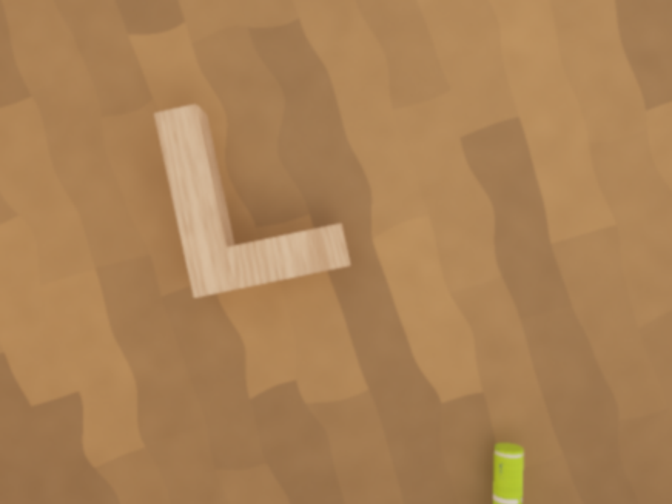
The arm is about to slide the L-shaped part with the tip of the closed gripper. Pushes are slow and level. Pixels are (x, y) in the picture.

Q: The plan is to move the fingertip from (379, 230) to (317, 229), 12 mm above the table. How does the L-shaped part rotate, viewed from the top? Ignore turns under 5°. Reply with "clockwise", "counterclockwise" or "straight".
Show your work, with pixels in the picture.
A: In the picture, it goes mostly left.
The center of mass is at (235, 223).
The push's line passes through the center of mass.
Pushing left, through the center of mass, slides it with almost no turn.
Answer: straight
